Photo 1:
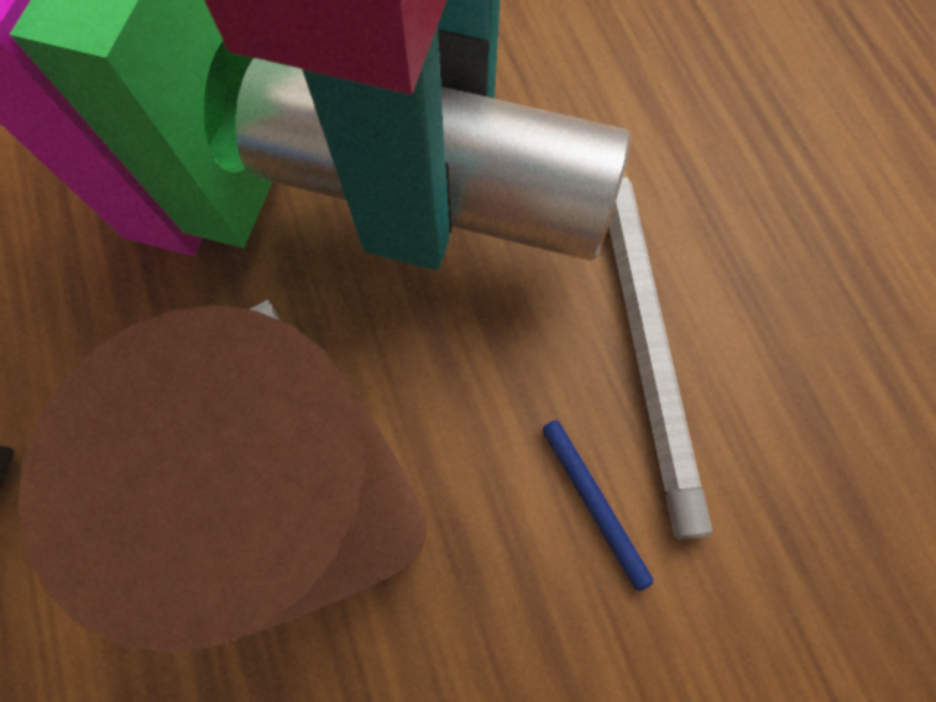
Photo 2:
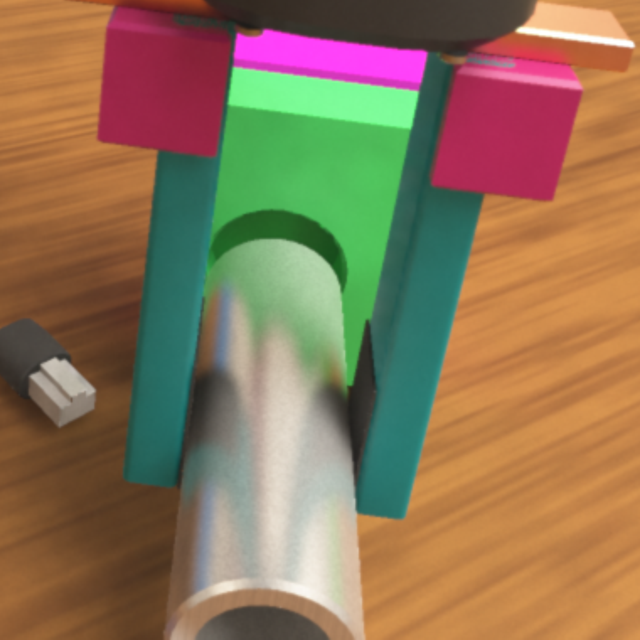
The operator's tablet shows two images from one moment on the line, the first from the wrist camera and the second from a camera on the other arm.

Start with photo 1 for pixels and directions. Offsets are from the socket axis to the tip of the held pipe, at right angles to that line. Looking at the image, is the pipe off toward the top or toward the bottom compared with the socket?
It's off toward the bottom of the image.
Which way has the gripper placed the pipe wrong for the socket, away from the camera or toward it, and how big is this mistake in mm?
Away from the camera, 2 mm.
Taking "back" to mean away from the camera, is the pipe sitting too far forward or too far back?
too far back
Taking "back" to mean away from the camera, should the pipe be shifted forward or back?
forward
